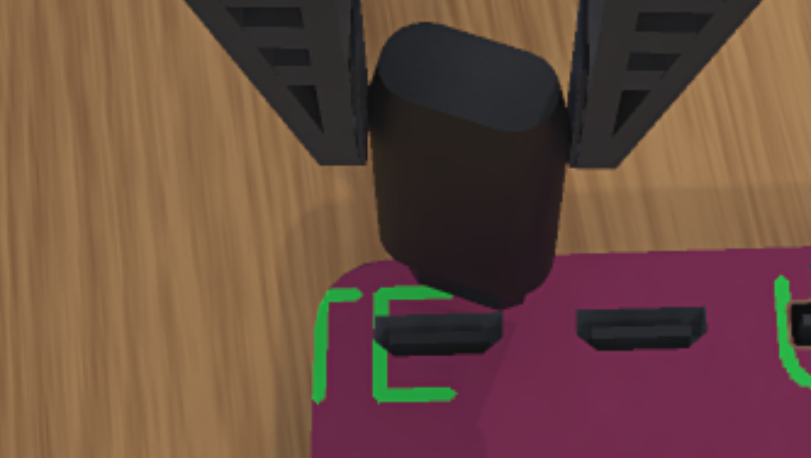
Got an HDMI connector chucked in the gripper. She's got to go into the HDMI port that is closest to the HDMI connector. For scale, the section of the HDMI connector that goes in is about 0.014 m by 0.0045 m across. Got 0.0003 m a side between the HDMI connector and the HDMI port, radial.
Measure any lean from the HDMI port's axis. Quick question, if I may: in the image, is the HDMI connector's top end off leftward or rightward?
It is off 4° rightward.
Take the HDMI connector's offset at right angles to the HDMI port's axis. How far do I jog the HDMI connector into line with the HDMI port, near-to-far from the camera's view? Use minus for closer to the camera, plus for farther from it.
-5 mm
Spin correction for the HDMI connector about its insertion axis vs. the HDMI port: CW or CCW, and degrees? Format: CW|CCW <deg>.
CCW 20
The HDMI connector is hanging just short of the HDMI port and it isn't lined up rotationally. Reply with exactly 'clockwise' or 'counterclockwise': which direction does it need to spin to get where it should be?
counterclockwise
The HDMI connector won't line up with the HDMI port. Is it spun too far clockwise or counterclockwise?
It's spun 20° too far clockwise.
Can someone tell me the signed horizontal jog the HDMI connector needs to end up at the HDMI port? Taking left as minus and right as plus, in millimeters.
-4 mm
